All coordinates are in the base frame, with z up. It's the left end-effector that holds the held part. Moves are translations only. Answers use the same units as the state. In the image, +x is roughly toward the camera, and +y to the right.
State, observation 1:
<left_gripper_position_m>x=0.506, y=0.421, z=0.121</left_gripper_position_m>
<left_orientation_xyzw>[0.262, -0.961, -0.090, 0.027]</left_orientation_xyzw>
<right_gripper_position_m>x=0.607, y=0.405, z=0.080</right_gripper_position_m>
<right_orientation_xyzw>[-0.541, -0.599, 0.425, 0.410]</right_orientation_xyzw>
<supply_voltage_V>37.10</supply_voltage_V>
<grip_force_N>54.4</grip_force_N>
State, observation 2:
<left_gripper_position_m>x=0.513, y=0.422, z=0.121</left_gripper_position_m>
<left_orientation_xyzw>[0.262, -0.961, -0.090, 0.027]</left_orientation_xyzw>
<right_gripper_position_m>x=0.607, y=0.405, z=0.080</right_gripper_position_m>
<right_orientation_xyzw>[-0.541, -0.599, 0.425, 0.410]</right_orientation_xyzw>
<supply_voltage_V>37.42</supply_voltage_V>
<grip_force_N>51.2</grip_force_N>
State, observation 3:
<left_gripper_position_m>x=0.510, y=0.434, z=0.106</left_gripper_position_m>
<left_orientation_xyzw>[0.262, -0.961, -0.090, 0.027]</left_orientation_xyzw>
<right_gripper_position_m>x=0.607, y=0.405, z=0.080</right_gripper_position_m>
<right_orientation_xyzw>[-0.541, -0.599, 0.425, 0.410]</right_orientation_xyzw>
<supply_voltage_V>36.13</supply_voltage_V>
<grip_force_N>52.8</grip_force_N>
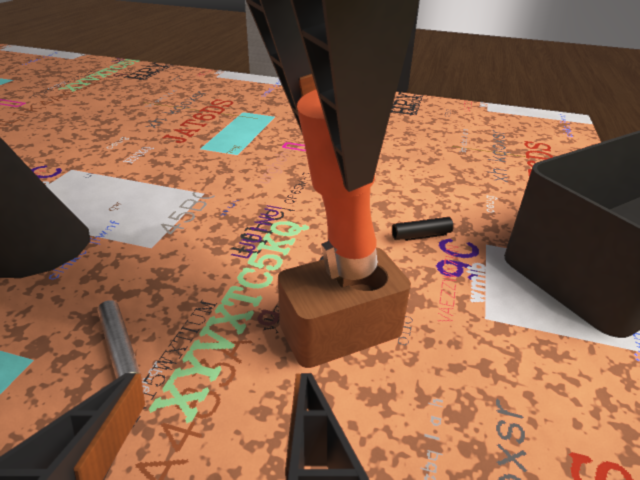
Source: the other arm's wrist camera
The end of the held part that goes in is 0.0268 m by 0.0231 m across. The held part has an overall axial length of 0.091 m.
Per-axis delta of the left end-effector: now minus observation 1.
x=0.004, y=0.013, z=-0.015
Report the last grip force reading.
52.8 N
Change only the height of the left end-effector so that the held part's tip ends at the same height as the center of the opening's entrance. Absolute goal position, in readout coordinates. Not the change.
x=0.510, y=0.434, z=0.096
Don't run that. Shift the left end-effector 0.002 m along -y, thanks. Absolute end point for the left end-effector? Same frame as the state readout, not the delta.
x=0.510, y=0.432, z=0.106
